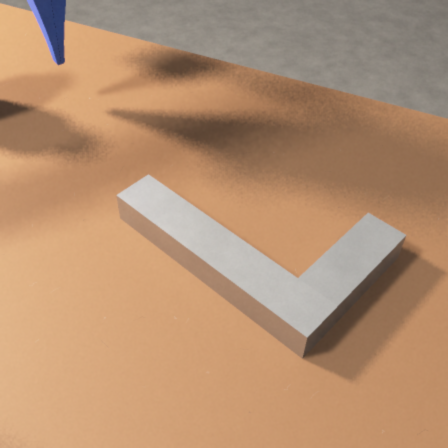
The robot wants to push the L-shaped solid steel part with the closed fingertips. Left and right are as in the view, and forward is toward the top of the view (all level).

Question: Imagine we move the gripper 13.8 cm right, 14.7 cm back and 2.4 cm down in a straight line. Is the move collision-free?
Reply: Yes
